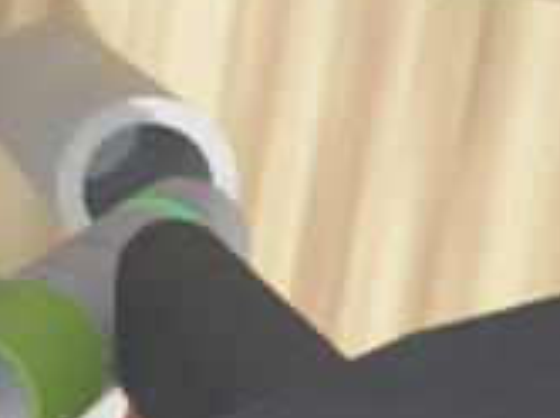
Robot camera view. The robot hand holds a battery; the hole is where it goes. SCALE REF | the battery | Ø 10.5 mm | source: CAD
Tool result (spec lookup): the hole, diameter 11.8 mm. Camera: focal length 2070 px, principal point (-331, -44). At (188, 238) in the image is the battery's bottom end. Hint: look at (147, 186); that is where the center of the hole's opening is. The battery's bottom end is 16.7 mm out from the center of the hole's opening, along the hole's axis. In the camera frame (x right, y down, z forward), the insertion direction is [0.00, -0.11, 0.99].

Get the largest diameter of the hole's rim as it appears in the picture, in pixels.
132 px
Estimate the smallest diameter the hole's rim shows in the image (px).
127 px
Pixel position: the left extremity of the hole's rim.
(82, 186)
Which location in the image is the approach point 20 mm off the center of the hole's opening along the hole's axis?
(204, 242)
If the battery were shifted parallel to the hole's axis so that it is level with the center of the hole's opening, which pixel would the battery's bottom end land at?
(142, 192)
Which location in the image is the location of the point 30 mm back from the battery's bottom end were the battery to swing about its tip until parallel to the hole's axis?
(299, 348)
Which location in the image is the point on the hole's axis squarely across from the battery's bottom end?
(194, 232)
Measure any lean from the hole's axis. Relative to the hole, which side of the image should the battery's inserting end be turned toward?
Left
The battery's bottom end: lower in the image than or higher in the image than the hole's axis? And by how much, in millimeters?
lower, 0.5 mm
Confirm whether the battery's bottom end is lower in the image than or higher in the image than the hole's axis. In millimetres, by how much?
lower, 0.5 mm
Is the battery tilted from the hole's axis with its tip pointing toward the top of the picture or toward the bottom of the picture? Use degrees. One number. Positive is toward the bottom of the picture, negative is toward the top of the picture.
-2
